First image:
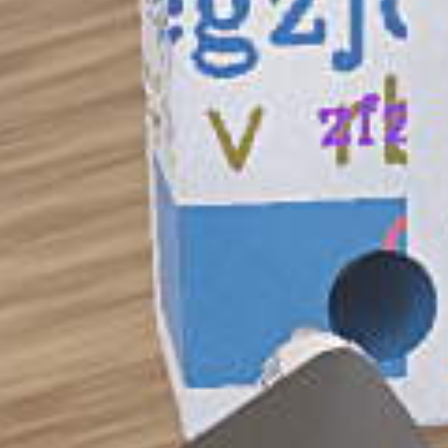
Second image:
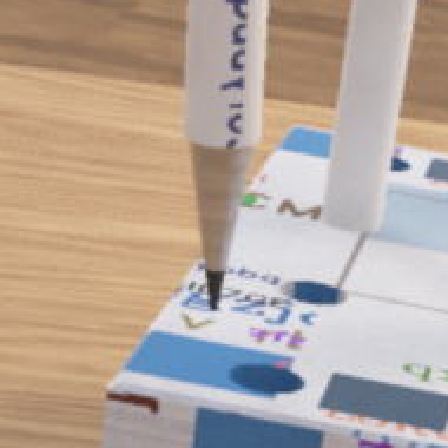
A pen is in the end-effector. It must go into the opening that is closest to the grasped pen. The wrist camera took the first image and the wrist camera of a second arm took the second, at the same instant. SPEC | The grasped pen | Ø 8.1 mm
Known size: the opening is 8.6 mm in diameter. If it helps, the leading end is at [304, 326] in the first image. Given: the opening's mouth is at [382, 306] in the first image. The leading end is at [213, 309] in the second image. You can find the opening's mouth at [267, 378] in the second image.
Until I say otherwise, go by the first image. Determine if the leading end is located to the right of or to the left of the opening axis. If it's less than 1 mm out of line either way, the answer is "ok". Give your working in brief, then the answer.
Leading end at [304, 326], opening at [382, 306]
Gap along the axis ≈ 6.7 mm
Pushed straight in, it lands at [293, 307]
Its miss has a component of 89.3 px to the left
Scale that way ≈ 13.0 px/mm
Offset = 89.3 / 13.0 = 6.9 mm
So: left

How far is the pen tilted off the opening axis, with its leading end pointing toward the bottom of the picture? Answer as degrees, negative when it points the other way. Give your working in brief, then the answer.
Leading end at [304, 326]
10 mm back along its center line: [311, 360]
If it were straight, that would be at [322, 358]
The difference has a component of 2.1 px toward the bottom of the picture
At about 14.47 px/mm, that's 2.1 / 14.47 = 0.1 mm
Its tail end leans asin(0.1 / 10) = 1° that way, so its leading end points toward the top of the picture
So: -1
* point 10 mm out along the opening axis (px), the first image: [405, 334]
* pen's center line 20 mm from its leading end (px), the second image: [221, 131]
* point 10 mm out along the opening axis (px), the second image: [279, 293]
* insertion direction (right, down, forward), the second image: [-0.18, 0.90, 0.40]
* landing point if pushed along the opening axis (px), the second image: [206, 366]
